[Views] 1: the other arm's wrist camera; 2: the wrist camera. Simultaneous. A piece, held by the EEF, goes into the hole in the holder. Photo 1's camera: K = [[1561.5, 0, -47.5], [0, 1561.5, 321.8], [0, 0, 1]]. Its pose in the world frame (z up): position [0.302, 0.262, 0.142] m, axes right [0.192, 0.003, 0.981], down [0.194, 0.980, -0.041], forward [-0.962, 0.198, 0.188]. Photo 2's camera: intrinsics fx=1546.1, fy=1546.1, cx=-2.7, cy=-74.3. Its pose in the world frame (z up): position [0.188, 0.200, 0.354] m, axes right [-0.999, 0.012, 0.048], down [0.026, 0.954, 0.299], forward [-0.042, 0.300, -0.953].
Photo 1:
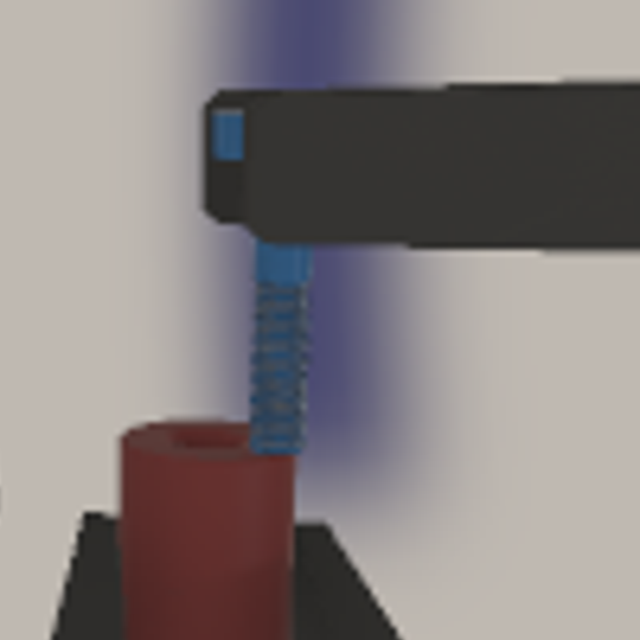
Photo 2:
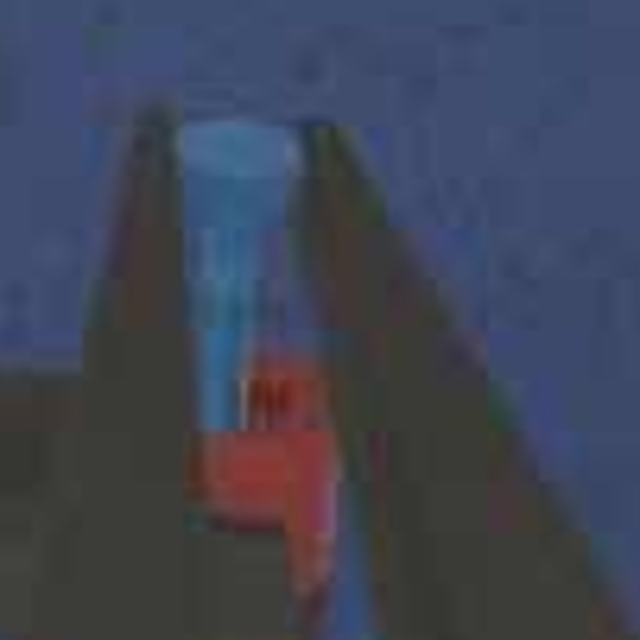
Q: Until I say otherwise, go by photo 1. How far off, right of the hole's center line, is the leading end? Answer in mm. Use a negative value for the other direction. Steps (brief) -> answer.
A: Leading end at (276, 449), hole at (207, 438)
Gap along the axis ≈ 0.2 mm
Pushed straight in, it lands at (276, 450)
Its miss has a component of 69.9 px right
Scale that way ≈ 9.77 px/mm
Offset = 69.9 / 9.77 = 7.2 mm
Final answer: 7.2
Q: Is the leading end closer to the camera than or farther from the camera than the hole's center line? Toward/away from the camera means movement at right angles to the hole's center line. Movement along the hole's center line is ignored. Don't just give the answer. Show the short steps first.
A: Photo 1: leading end at (276, 449), hole at (207, 438)
Photo 2: leading end at (217, 419), hole at (263, 392)
Let g be the gap along the axis, d the offset away from photo 1's camera, and s the offset to the right in photo 1
s ≈ 7.2 mm
In photo 1 it looks -0.8 mm out along the axis: 0.97 g + 0.24 d - 0.01 s = -0.8
In photo 2 it looks -4.9 mm across the axis (right is positive): 0.99 d - 0.12 s = -4.9
Solving: g = 0.3 mm, d = -4.1 mm
Final answer: closer
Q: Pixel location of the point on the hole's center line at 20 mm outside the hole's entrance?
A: (211, 250)
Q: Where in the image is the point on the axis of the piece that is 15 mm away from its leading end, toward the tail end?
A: (281, 304)
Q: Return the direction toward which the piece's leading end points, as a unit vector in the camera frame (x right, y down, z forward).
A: [0.00, 0.99, 0.17]
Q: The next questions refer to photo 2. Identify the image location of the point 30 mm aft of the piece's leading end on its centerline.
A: (234, 181)
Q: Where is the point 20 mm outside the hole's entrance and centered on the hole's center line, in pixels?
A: (276, 241)
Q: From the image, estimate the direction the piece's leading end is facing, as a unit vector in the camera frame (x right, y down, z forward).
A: [-0.02, 0.95, 0.30]
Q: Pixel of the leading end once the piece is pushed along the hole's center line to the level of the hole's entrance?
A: (217, 420)
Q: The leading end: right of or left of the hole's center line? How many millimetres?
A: left, 5.0 mm
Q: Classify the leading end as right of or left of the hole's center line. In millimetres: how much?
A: left, 5.0 mm
